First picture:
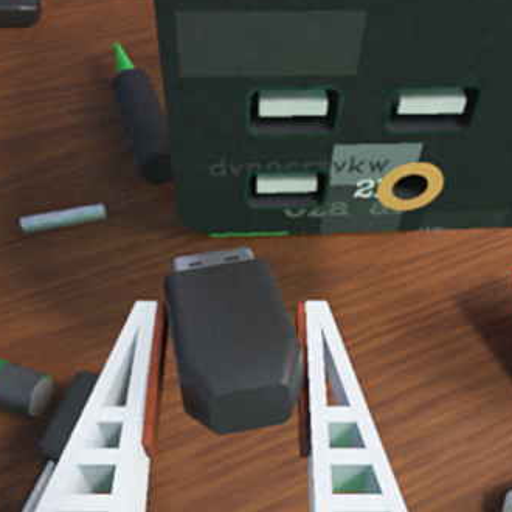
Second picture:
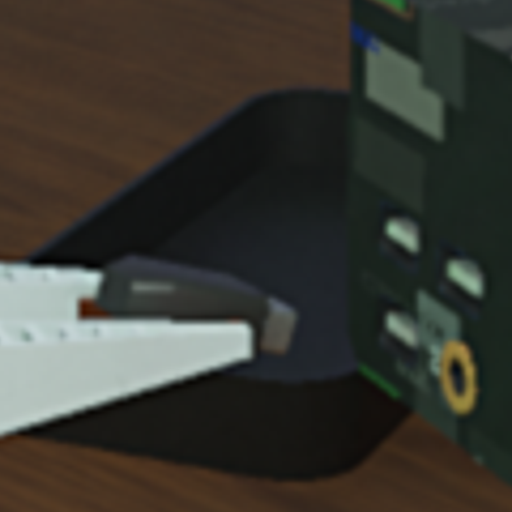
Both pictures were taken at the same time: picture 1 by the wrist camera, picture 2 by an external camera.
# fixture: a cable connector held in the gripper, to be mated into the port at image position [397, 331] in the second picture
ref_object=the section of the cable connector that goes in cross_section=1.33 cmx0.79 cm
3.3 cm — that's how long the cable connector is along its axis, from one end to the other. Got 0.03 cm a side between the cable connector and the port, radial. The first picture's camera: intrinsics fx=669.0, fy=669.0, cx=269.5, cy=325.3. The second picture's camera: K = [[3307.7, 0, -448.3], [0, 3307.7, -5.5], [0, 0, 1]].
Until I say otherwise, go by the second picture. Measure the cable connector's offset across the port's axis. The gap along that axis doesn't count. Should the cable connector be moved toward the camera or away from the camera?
toward the camera

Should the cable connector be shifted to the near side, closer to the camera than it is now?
Yes

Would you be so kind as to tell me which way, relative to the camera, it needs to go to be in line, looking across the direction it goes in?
Toward the camera

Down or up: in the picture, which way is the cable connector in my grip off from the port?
up

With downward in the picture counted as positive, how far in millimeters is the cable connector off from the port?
-4.2 mm

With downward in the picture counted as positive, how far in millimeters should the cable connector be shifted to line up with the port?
+4.2 mm

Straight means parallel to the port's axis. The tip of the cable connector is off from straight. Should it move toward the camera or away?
toward

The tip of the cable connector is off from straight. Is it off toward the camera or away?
away

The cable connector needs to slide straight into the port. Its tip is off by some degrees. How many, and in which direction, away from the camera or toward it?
15 degrees, away from the camera.

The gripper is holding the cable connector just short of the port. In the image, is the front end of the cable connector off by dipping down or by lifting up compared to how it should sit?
down

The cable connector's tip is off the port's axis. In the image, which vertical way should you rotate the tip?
Up
